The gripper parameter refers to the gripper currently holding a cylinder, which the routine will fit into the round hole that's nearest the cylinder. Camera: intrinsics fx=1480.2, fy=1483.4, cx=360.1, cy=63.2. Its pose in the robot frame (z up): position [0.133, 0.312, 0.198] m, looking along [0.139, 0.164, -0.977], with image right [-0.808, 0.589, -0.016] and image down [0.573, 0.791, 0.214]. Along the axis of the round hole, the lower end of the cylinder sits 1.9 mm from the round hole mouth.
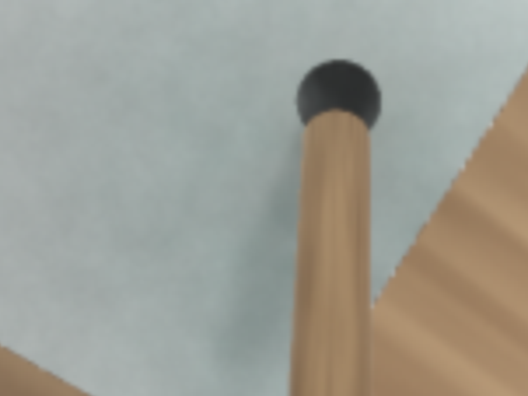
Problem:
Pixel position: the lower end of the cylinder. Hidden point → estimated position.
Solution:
(336, 135)
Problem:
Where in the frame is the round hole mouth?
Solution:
(338, 101)
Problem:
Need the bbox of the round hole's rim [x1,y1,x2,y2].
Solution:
[296, 59, 381, 143]
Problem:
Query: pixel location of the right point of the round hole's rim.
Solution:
(381, 101)
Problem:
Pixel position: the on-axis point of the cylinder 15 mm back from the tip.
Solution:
(333, 263)
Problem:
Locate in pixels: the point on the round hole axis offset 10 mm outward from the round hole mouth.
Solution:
(334, 135)
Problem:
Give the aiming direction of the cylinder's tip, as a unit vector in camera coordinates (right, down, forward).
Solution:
[0.00, -0.53, 0.85]
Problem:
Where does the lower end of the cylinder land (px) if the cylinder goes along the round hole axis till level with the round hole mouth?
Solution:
(337, 129)
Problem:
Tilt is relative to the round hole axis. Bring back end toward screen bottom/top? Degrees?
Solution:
Toward screen top, 20°
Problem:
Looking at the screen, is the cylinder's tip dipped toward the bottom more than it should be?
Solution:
No
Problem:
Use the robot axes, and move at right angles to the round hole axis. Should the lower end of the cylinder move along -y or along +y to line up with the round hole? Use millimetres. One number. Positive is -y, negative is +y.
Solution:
2
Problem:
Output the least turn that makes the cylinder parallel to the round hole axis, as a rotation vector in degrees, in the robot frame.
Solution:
[16, -11, 0]
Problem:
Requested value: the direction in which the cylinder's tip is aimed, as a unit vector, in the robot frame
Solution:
[-0.19, -0.28, -0.94]
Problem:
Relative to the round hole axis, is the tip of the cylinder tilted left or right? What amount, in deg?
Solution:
1° left
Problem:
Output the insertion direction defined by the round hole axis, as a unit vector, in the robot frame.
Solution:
[0.00, 0.00, -1.00]
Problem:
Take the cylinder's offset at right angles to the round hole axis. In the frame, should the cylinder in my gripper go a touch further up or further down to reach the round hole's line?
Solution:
up
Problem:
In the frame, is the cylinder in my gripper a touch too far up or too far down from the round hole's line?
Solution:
down
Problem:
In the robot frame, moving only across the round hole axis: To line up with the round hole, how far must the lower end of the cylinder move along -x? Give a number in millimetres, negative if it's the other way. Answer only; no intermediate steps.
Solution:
1
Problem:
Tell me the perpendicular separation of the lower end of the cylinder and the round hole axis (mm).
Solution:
2
